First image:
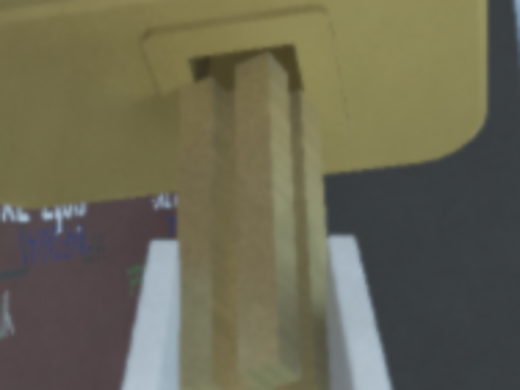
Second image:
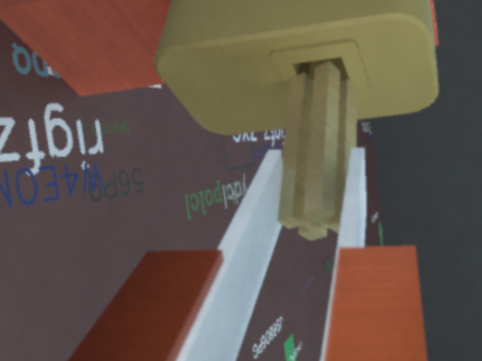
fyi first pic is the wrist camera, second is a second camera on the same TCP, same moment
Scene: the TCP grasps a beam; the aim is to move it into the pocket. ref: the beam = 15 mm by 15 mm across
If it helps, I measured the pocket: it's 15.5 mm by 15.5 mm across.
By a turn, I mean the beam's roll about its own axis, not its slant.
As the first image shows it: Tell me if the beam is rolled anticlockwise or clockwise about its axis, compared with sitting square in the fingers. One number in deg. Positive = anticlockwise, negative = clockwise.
30.2
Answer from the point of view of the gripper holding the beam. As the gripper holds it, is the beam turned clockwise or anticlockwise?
Anticlockwise
